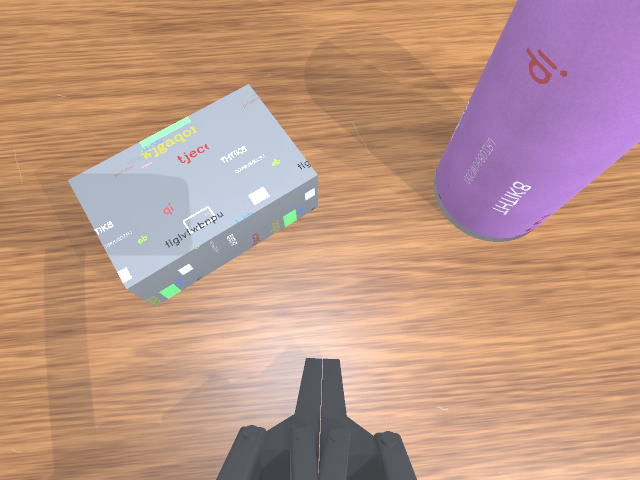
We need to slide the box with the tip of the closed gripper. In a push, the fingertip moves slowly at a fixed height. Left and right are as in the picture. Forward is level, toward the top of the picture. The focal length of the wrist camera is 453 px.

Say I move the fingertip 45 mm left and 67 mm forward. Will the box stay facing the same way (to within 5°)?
Yes.
